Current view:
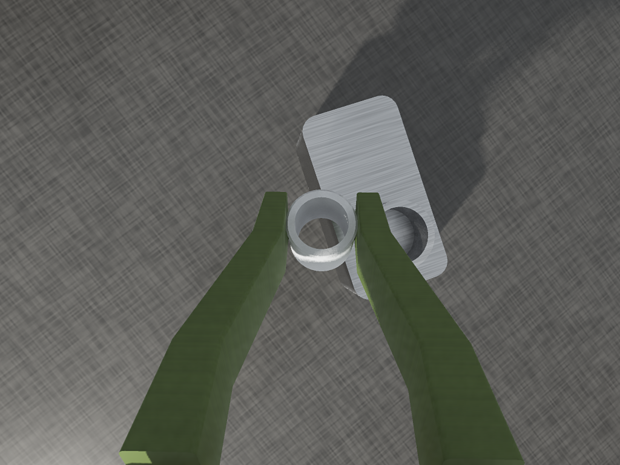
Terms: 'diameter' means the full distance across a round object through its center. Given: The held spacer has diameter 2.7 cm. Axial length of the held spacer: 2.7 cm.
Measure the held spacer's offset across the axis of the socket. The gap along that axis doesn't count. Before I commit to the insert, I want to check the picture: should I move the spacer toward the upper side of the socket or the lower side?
Move it toward the upper side in the picture.
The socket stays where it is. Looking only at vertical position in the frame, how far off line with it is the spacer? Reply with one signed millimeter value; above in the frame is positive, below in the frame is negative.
-2.3 mm
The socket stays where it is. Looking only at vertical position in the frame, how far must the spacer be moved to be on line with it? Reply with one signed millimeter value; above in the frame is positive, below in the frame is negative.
+2.3 mm
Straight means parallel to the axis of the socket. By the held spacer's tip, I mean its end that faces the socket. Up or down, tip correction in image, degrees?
Up 14°
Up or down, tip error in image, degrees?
Down 14°
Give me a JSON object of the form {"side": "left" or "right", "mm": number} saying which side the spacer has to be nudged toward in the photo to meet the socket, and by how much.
{"side": "right", "mm": 40.6}
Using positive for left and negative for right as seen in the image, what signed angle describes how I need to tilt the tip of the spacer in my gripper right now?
7°
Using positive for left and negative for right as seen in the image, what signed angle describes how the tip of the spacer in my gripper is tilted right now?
-7°
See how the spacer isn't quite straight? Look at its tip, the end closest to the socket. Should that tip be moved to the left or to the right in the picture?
Left
